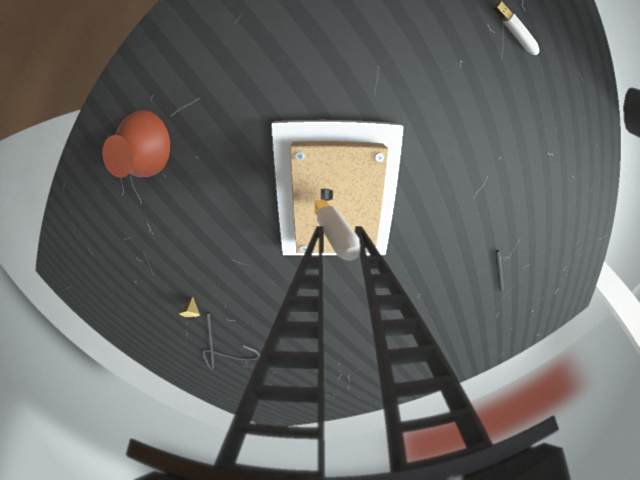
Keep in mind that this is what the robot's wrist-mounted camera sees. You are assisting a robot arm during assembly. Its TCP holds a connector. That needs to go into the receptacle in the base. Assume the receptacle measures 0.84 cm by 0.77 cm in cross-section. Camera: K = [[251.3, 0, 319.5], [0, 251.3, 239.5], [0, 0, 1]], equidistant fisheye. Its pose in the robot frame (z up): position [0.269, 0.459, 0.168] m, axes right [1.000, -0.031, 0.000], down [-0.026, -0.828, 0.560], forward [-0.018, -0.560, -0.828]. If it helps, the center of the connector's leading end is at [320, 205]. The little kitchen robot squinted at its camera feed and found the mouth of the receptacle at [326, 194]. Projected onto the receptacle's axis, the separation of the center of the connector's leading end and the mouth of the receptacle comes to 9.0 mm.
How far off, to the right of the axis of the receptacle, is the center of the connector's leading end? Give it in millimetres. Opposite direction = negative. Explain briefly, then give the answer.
Tip at [320, 205], receptacle at [326, 194]
Gap along the axis ≈ 9.0 mm
Pushed straight in, it lands at [320, 199]
Its miss has a component of 6.8 px left
Scale that way ≈ 1.63 px/mm
Offset = 6.8 / 1.63 = 4.2 mm
=> -4.2

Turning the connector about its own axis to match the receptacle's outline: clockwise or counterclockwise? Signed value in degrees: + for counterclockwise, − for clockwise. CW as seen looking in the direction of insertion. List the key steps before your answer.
Across its tip, its midline runs from [314, 206] to [326, 204]
Matched to the receptacle, that would run from [314, 206] to [326, 204]
So it's rolled about 0°
=> 0

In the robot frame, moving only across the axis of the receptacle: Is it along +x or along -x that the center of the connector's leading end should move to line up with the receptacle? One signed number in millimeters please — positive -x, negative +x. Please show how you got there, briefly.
Move right ≈ 4.2 mm, along [1.00, 0.00, 0.00]
Move to the far side ≈ -2.8 mm, along [0.00, -1.00, 0.00]
x: 4.2 × 1.0 + -2.8 × 0.0 = 4.2 mm
=> -4.2

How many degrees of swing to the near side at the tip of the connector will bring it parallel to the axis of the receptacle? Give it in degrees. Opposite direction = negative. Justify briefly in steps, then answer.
Tip at [320, 205]
30 mm back along its center line: [338, 232]
If it were straight, that would be at [320, 233]
The difference has a component of 1.1 px to the far side
At about 1.74 px/mm, that's 1.1 / 1.74 = 0.6 mm
Its tail end leans asin(0.6 / 30) = 1° that way, so its tip points to the near side
=> -1

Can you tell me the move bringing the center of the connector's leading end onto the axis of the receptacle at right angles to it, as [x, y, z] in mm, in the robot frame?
[4.1, 2.8, 0.0]

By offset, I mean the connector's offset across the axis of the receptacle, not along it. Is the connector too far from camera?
Yes

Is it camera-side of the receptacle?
No.

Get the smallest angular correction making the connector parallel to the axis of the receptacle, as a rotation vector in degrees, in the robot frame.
[-1, -17, 0]

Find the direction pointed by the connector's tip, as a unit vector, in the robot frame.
[-0.29, 0.02, -0.96]

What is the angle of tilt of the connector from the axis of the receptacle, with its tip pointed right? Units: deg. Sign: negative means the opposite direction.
-17

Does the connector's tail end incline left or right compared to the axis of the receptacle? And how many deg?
17° right

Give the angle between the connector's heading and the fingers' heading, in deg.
17

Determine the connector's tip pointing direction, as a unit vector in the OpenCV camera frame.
[-0.29, -0.55, 0.79]

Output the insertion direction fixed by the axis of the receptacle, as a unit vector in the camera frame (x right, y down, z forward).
[0.00, -0.56, 0.83]

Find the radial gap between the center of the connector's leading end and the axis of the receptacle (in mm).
5.0

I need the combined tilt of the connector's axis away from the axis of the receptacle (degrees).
17
